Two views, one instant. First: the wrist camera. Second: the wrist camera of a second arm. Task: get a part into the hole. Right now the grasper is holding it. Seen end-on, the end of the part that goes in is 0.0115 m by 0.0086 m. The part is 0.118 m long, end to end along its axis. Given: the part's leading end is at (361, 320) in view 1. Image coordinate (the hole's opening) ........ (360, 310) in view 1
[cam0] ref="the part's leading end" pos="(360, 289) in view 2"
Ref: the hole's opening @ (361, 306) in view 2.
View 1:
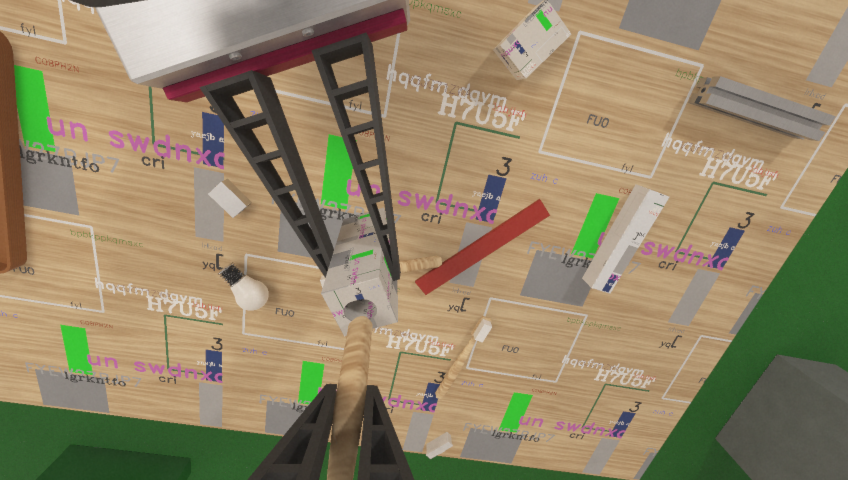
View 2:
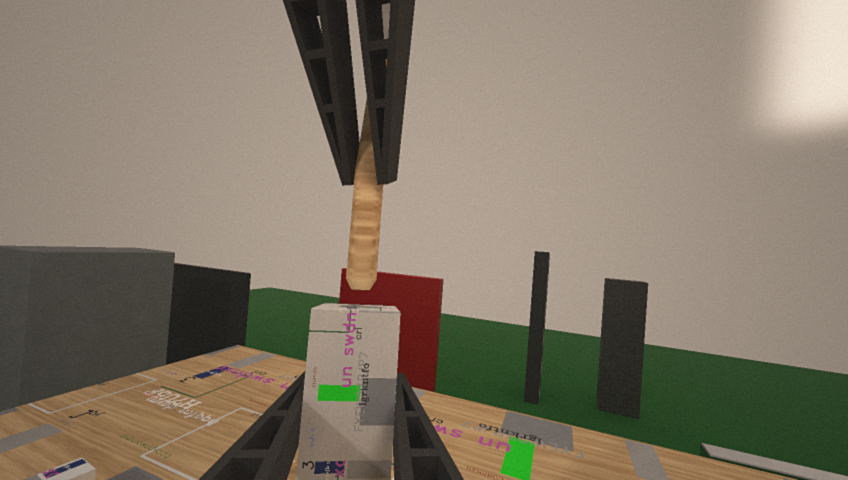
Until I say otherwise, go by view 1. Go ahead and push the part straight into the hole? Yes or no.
Yes. It's lined up and straight, so slide it straight in.

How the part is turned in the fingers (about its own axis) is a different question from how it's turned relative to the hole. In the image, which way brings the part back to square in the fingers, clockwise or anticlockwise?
clockwise

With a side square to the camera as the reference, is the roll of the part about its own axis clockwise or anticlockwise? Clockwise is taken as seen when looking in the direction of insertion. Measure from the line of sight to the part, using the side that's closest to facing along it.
anticlockwise
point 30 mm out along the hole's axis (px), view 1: (354, 357)
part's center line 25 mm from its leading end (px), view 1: (355, 360)
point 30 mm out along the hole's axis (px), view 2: (366, 228)
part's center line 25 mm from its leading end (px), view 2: (365, 225)
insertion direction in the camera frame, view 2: [-0.05, 0.99, -0.13]
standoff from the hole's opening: 6.4 mm
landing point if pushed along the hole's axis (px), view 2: (359, 306)
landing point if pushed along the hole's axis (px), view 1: (362, 311)

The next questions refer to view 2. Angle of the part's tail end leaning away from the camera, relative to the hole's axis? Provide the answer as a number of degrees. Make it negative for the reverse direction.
-0.3
